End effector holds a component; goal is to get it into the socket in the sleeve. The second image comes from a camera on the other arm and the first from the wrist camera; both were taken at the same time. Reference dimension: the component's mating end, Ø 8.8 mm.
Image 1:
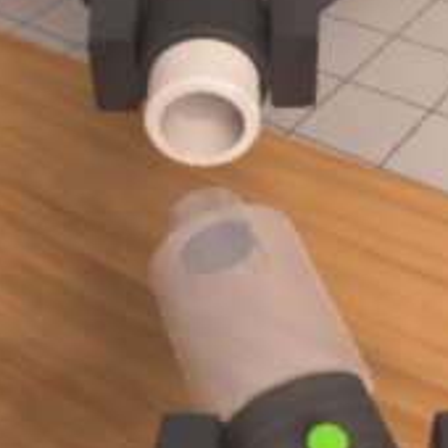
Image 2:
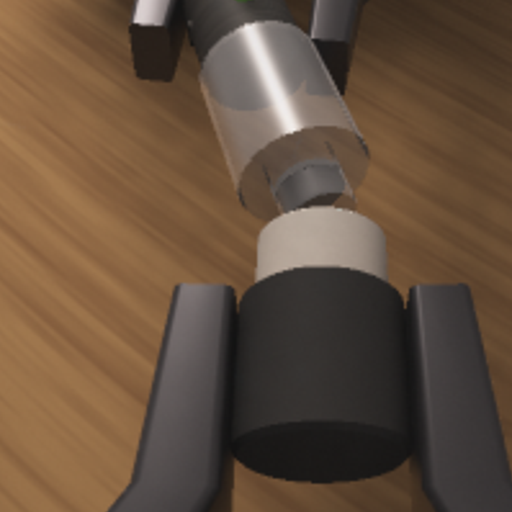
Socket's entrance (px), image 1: (202, 125)
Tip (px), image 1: (203, 213)
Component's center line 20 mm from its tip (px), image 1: (266, 355)
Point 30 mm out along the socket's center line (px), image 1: (197, 339)
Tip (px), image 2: (322, 217)
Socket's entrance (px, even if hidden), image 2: (322, 241)
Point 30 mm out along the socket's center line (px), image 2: (322, 44)
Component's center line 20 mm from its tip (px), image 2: (273, 105)
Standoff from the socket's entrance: 7.7 mm
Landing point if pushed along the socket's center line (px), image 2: (322, 273)
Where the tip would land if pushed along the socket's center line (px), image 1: (204, 167)
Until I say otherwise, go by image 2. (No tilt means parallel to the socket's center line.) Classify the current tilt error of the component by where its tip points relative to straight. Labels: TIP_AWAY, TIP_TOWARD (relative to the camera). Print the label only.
TIP_TOWARD
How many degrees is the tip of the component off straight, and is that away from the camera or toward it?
4.0°, toward the camera
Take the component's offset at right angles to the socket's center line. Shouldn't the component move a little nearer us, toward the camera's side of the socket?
Yes
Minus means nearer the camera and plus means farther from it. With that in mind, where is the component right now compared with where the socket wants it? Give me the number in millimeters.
+6.5 mm
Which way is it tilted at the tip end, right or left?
right
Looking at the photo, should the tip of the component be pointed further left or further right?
It should be pointed further left.
